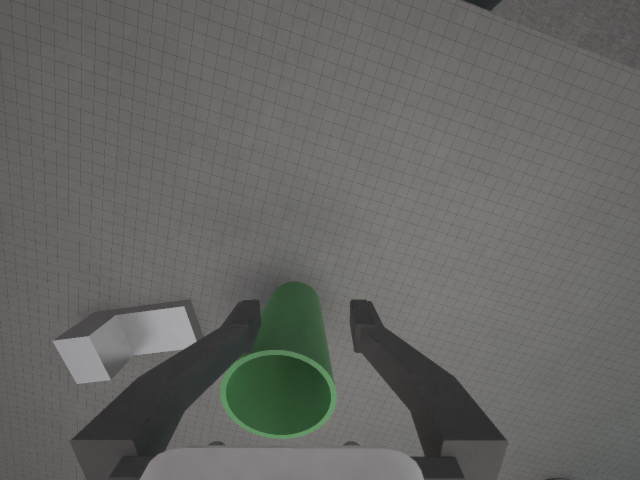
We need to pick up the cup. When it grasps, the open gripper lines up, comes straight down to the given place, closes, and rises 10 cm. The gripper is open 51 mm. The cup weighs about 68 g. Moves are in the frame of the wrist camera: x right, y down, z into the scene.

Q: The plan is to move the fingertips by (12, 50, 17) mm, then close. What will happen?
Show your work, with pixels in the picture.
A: Open fingertips: (285, 382) and (366, 382)
Their height above the table: 100 mm
Way in: clear.
The fingers overlap it by 6 mm from their tips.
Width at the pads: 6 mm
Once gripped, the pads press on it head-on.
Weight: about 68 g
Center of mass: (289, 338), 34 mm horizontally from the middle of where it's gripped
The pads can hold that.
Answer: It's held firmly, and lifts cleanly.

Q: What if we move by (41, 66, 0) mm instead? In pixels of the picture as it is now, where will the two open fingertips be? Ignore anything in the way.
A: (332, 427) and (421, 427)

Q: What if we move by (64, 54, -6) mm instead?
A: (374, 414) and (467, 414)
